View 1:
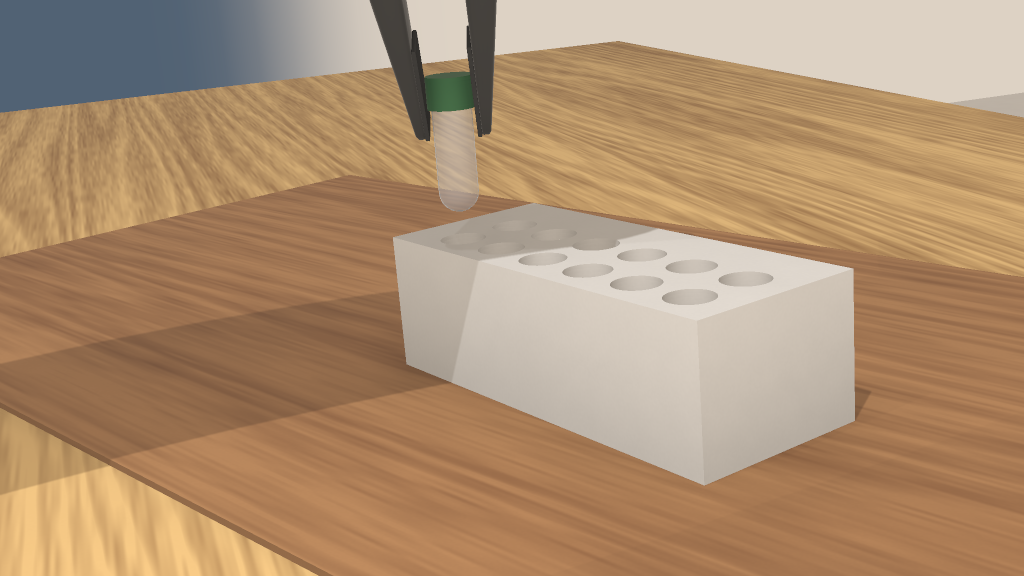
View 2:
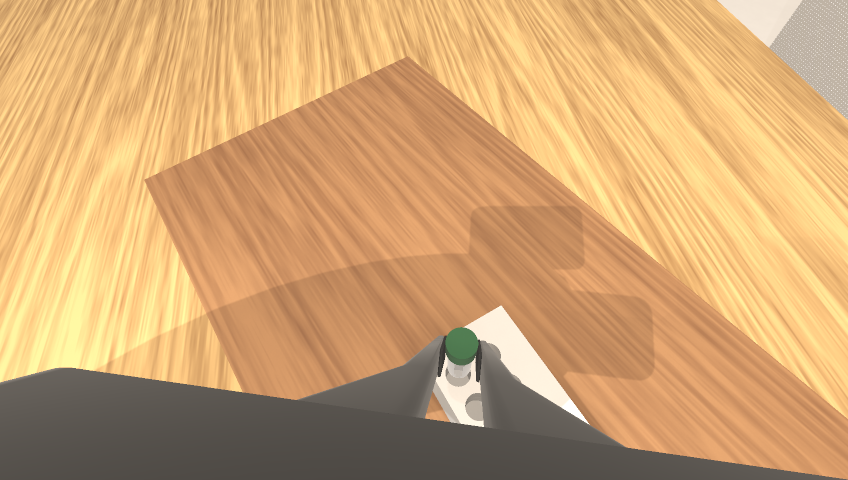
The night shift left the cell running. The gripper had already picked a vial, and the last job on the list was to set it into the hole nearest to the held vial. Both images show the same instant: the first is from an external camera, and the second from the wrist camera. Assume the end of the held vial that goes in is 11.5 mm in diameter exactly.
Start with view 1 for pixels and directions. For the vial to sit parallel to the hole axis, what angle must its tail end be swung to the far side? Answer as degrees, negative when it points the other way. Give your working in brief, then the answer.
If it were straight, the vial would be seen about 77° from end-on
It's seen about 78° from end-on
Its tail end leans 78 - 77 = 1° to the far side, so its tip points to the near side
Answer: -1
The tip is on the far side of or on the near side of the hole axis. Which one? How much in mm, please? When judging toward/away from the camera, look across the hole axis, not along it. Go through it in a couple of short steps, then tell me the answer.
View 1: tip at [460, 210], hole at [463, 238]
View 2: tip at [458, 369], hole at [458, 373]
Let g be the gap along the axis, d the offset away from view 1's camera, and s the offset to the right in view 1
s ≈ 0.0 mm
In view 1 it looks 8.1 mm out along the axis: 0.97 g + 0.24 d = 8.1
In view 2 it looks 2.2 mm out along the axis: 0.26 g + 0.96 d + 0.09 s = 2.2
Solving: g = 8.3 mm, d = 0.0 mm
Answer: 0.0 mm
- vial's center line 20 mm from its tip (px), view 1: [454, 142]
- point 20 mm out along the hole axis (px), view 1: [456, 170]
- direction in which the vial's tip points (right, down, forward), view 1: [0.08, 0.96, 0.27]
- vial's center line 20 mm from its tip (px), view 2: [460, 356]
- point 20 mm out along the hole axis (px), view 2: [459, 362]
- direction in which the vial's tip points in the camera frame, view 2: [0.03, 0.54, 0.84]
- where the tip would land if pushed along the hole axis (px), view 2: [458, 373]
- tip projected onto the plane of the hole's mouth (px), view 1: [463, 238]
